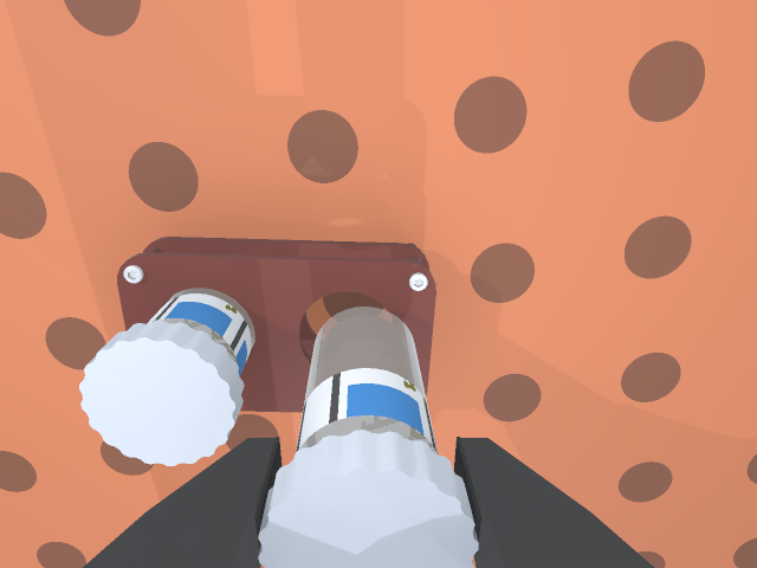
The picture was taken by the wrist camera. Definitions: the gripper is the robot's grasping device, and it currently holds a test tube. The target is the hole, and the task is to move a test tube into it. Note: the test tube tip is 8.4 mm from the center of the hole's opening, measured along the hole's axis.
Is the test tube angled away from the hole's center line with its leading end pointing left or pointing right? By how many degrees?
1° left

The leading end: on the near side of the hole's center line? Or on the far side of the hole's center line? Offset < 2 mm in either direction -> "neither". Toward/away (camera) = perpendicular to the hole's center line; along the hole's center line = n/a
neither
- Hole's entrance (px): [347, 336]
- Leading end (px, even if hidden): [364, 350]
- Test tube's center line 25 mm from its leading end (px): [365, 404]
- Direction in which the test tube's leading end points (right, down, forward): [-0.01, -0.40, 0.92]
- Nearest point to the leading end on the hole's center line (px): [346, 350]
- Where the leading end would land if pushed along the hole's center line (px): [364, 336]
